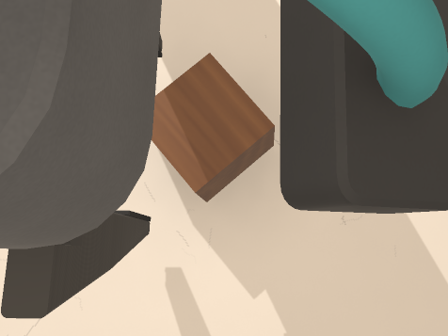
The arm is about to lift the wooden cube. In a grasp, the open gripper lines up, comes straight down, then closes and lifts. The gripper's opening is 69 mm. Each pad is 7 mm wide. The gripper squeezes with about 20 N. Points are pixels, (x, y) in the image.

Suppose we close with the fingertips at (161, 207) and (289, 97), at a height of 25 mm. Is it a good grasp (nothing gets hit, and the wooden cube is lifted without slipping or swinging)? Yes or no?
Yes
